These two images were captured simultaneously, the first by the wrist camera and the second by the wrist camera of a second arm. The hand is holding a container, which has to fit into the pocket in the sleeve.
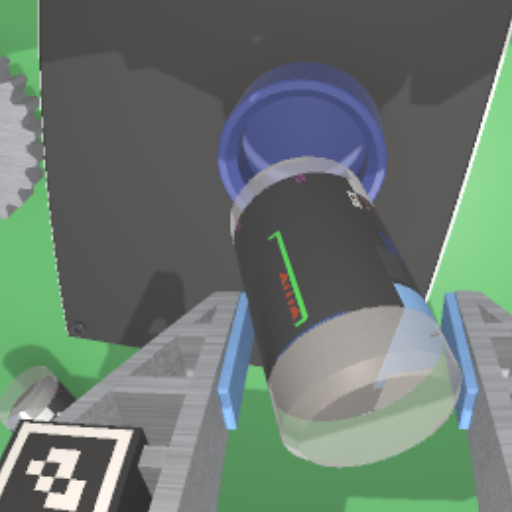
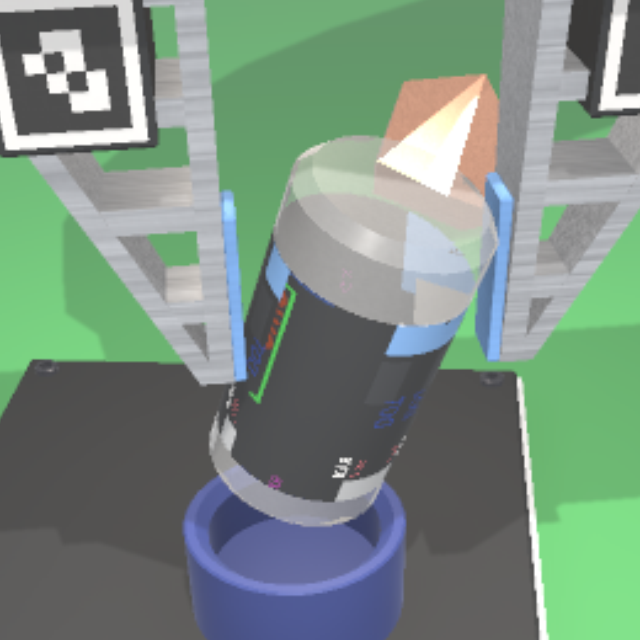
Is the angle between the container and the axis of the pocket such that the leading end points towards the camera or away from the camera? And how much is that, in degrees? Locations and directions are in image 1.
7 degrees towards
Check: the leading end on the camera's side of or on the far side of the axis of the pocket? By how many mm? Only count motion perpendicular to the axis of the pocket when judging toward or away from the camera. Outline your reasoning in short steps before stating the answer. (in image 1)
Image 1: leading end at (296, 210), pocket at (301, 162)
Image 2: leading end at (292, 467), pocket at (294, 517)
Let g be the gap along the axis, d the offset away from image 1's camera, and s the offset to the right in image 1
s ≈ 0.8 mm
In image 1 it looks 9.1 mm out along the axis: 0.39 g + 0.92 d - 0.01 s = 9.1
In image 2 it looks 7.5 mm out along the axis: 0.78 g - 0.62 d - 0.09 s = 7.5
Solving: g = 13.1 mm, d = 4.3 mm
Answer: 4.3 mm to the far side
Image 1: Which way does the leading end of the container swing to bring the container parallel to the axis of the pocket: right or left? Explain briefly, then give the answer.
Leading end at (296, 210)
30 mm back along its center line: (341, 326)
If it were straight, that would be at (281, 306)
The difference has a component of 63.6 px right
At about 6.71 px/mm, that's 63.6 / 6.71 = 9.5 mm
Its back end leans asin(9.5 / 30) = 18° that way, so its leading end points left
Answer: Right
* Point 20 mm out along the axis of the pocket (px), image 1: (293, 206)
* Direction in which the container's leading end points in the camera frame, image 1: [-0.27, -0.72, 0.64]
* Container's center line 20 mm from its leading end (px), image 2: (332, 367)
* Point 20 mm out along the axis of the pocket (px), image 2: (289, 412)
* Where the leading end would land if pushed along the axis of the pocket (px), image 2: (295, 535)
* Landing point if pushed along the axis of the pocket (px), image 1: (301, 181)
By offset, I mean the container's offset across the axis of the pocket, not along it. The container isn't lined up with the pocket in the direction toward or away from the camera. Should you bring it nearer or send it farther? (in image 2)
Farther
